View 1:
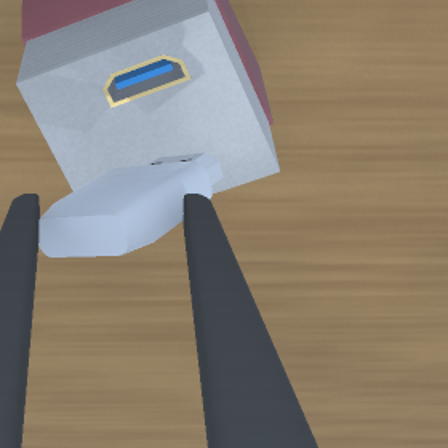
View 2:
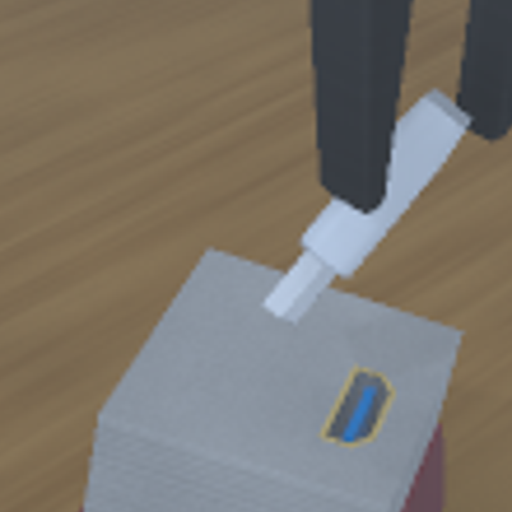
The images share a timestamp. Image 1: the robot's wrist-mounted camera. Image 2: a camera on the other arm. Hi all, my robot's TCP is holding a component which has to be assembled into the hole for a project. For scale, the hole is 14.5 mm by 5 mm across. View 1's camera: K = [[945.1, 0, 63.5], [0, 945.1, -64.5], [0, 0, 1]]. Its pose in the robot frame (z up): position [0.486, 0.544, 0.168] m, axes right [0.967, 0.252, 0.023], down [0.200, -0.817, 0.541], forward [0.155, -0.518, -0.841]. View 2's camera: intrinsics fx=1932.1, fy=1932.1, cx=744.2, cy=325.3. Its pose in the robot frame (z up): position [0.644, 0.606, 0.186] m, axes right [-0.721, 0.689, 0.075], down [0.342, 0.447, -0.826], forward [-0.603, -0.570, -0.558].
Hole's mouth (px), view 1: (144, 78)
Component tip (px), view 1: (186, 167)
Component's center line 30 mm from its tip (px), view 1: (87, 231)
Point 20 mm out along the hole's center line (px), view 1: (144, 138)
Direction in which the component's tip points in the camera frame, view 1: [0.60, -0.13, 0.79]
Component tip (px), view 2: (285, 307)
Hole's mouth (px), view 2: (361, 408)
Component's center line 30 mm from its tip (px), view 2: (439, 120)
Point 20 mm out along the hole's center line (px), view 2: (392, 286)
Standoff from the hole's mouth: 14.1 mm
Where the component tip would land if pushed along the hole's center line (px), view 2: (266, 393)
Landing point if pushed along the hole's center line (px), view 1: (182, 124)

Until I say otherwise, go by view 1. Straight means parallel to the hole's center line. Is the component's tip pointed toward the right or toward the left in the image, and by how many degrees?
Toward the right, 31°

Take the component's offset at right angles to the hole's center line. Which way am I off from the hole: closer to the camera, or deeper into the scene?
Deeper into the scene.

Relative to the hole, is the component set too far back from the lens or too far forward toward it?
Too far back from the lens, 9.9 mm.

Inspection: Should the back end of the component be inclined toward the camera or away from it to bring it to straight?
The back end should be inclined 13° away from the camera.

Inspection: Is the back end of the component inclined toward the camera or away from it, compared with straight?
The back end is inclined 13° toward the camera.

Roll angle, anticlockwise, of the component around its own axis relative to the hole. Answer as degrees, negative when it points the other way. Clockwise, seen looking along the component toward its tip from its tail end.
-2

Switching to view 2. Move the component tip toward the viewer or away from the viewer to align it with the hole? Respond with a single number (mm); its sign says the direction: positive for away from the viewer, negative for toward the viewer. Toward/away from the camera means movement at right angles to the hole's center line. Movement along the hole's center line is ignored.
1.1

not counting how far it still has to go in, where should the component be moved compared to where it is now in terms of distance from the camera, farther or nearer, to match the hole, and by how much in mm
farther, 1.1 mm
